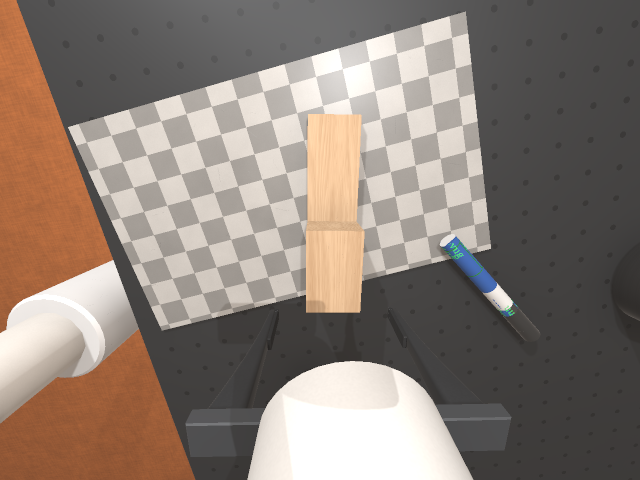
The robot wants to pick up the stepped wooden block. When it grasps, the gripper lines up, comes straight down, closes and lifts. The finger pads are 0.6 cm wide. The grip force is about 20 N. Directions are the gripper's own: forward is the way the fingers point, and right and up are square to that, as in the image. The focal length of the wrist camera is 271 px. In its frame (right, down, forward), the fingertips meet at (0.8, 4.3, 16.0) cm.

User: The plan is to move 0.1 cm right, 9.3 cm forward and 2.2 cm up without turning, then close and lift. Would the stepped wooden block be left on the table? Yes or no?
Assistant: No
